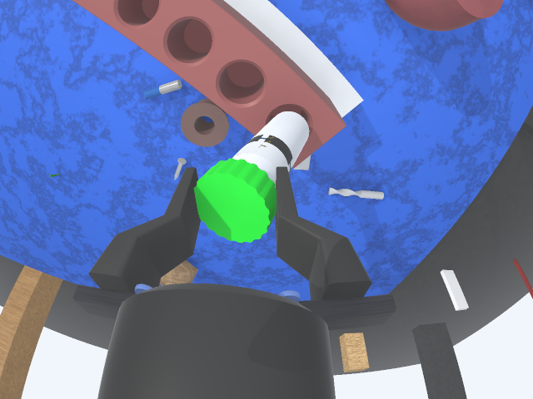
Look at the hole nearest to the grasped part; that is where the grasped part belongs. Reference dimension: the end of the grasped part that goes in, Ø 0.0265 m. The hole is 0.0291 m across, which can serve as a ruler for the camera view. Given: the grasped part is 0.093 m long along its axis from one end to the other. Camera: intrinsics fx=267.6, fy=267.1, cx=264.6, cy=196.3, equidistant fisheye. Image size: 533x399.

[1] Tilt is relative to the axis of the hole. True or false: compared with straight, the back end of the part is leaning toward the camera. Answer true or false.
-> true
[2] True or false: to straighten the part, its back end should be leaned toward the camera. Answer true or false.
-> false
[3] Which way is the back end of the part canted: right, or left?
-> It's canted left.
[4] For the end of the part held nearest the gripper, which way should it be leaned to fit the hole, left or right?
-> right
